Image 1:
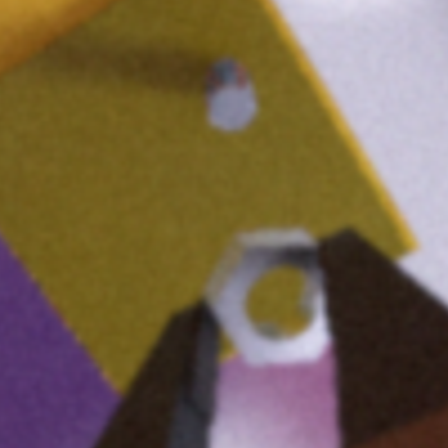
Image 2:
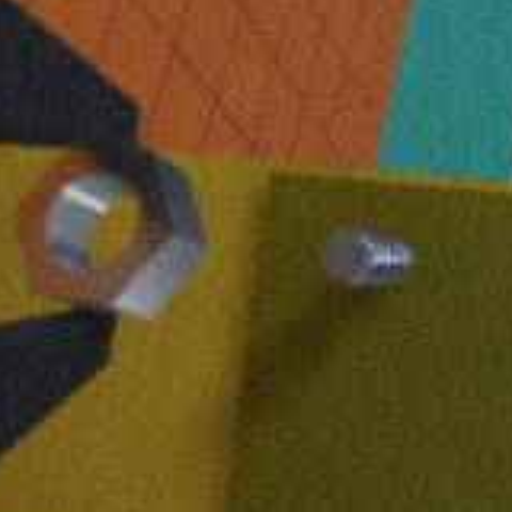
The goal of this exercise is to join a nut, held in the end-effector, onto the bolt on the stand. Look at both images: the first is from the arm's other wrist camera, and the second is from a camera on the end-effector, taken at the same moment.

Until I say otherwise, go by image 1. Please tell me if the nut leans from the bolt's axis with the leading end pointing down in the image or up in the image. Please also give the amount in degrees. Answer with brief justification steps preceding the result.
Leading end at (268, 287)
10 mm back along its center line: (285, 308)
If it were straight, that would be at (274, 317)
The difference has a component of 8.4 px up in the image
At about 7.03 px/mm, that's 8.4 / 7.03 = 1.2 mm
Its rear end leans asin(1.2 / 10) = 7° that way, so its leading end points down in the image
Answer: Down, 7 degrees
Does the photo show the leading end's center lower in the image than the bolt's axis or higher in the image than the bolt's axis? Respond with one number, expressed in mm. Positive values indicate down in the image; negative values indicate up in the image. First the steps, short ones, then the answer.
Leading end at (268, 287), bolt at (231, 108)
Gap along the axis ≈ 84.7 mm
Pushed straight on, it lands at (239, 127)
Its miss has a component of 19.1 px down in the image
Scale that way ≈ 4.67 px/mm
Offset = 19.1 / 4.67 = 4.1 mm
Answer: 4.1
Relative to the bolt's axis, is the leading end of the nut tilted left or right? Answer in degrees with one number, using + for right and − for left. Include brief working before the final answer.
Leading end at (268, 287)
10 mm back along its center line: (285, 308)
If it were straight, that would be at (274, 317)
The difference has a component of 11.1 px right
At about 7.7 px/mm, that's 11.1 / 7.7 = 1.4 mm
Its rear end leans asin(1.4 / 10) = 8° that way, so its leading end points left
Answer: -8
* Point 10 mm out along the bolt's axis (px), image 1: (233, 120)
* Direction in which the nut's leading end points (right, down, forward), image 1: [-0.22, -0.29, 0.93]
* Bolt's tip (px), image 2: (345, 256)
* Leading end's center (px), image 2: (133, 240)
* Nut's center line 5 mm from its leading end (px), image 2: (109, 229)
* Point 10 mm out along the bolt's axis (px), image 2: (327, 254)
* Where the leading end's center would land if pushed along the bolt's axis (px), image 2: (367, 263)
